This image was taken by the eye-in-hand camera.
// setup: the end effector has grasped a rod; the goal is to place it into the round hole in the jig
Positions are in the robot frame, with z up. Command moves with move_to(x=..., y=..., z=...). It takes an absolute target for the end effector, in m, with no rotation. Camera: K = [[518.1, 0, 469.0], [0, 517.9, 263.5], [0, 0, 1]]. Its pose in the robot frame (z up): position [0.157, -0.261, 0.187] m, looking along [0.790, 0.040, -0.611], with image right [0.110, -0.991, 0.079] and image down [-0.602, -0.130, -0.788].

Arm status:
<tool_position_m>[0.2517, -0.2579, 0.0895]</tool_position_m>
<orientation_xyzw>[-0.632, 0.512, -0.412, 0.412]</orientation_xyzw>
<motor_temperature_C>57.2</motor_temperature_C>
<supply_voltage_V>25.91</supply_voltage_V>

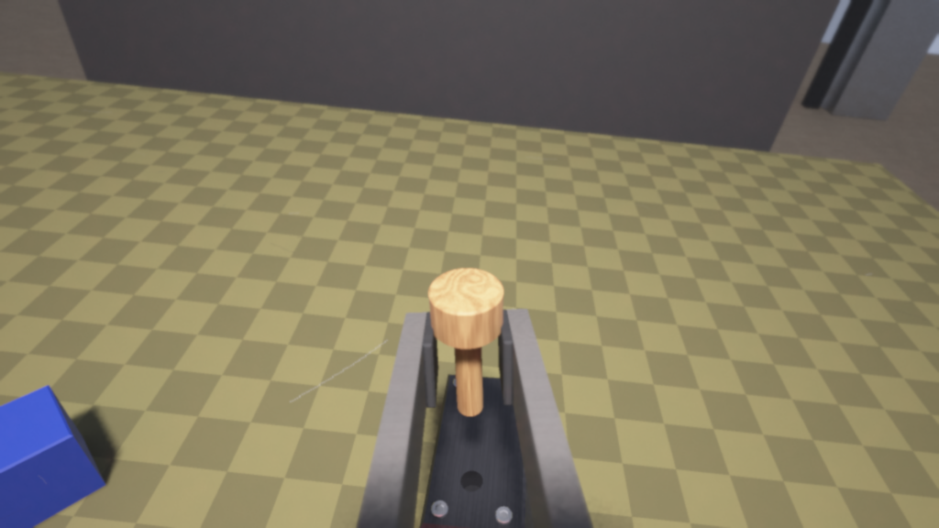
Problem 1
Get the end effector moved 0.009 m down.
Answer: move_to(x=0.2517, y=-0.2579, z=0.0805)

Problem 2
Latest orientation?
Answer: [-0.632, 0.512, -0.412, 0.412]
